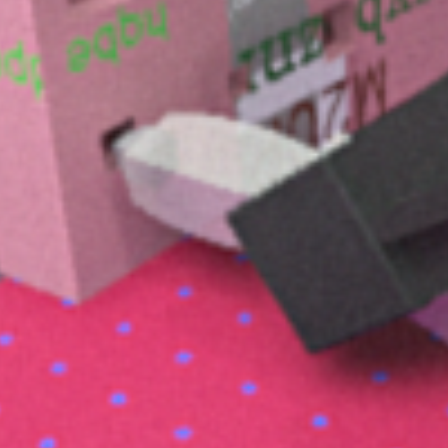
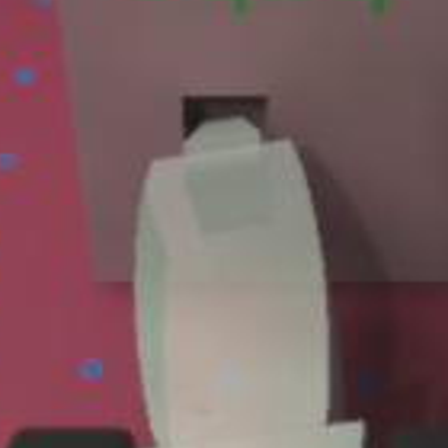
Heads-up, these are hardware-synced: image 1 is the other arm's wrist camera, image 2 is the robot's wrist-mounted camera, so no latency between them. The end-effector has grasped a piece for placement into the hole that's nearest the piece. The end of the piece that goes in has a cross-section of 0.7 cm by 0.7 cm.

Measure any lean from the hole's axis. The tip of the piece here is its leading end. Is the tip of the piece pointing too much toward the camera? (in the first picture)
Yes
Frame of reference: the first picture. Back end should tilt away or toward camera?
toward
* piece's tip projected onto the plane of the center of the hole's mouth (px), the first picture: (120, 147)
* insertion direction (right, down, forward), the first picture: [-0.79, -0.32, 0.53]
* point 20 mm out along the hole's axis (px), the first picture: (210, 172)
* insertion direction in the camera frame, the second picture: [0.00, -0.76, 0.65]
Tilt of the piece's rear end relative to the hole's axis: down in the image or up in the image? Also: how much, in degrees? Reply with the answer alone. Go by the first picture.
1° down
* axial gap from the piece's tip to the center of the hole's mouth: 0.4 mm
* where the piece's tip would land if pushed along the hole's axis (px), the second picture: (226, 129)
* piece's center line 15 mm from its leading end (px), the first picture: (193, 170)
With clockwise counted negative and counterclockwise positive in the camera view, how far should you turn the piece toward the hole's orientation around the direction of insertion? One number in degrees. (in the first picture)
-9°
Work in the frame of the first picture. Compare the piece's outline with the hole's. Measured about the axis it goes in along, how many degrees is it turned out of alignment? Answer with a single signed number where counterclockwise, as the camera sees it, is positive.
+9 degrees
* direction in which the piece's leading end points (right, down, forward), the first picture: [-0.83, -0.34, 0.44]
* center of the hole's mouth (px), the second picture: (225, 127)
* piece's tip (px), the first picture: (122, 148)
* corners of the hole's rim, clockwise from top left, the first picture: (100, 133), (133, 116), (138, 158), (106, 177)
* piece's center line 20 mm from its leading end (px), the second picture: (239, 307)
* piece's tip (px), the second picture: (226, 132)
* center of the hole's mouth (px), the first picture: (119, 146)
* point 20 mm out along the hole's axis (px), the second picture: (221, 292)
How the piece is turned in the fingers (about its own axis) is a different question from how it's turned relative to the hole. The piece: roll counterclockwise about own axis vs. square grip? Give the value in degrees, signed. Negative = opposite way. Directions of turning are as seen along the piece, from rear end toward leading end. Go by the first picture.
+9
